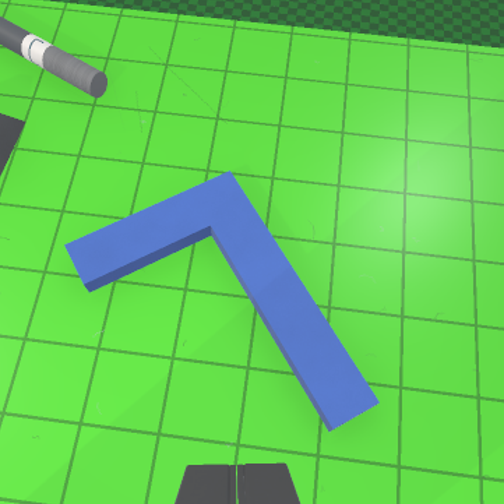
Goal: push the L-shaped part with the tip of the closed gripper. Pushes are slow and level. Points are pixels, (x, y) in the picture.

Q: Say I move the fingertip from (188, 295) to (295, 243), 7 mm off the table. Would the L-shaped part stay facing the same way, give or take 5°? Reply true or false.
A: true
